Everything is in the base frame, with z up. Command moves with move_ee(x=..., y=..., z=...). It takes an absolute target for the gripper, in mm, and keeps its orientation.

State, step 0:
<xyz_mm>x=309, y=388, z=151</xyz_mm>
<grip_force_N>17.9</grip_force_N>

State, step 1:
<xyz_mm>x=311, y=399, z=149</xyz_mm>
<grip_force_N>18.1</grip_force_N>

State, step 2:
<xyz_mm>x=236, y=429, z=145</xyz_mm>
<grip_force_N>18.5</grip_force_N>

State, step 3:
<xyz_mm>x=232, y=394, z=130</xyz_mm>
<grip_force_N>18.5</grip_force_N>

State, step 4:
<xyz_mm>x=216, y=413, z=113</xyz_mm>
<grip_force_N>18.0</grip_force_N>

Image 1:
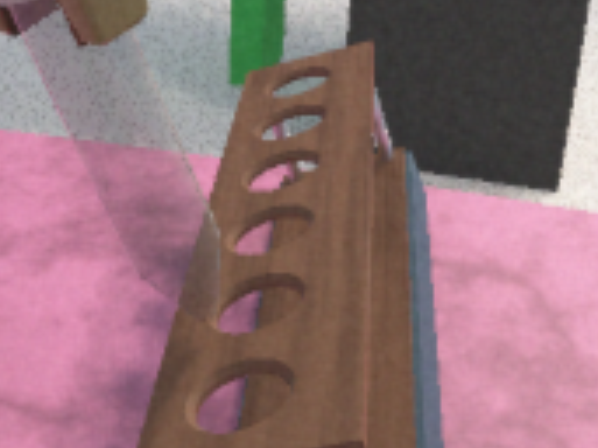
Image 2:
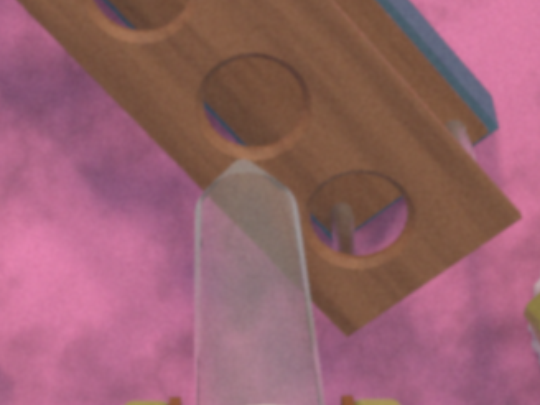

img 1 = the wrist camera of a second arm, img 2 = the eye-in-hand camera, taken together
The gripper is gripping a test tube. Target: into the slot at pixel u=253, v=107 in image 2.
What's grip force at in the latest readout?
18.0 N
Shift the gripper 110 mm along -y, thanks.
move_ee(x=216, y=303, z=113)
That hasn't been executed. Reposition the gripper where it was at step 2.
move_ee(x=236, y=429, z=145)
